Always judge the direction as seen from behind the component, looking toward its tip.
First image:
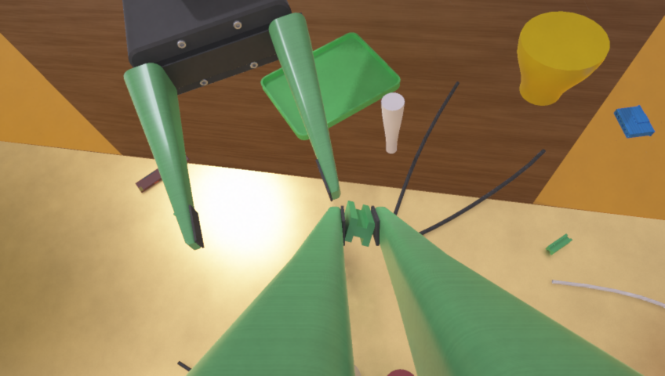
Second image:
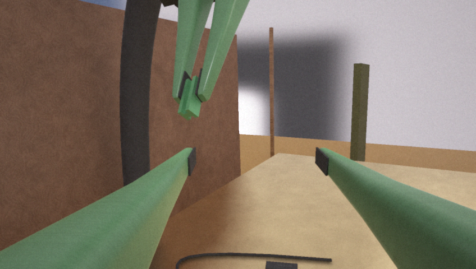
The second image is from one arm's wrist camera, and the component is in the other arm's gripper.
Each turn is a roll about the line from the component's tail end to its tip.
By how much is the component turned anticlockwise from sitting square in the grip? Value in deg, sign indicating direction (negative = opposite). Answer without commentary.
-15
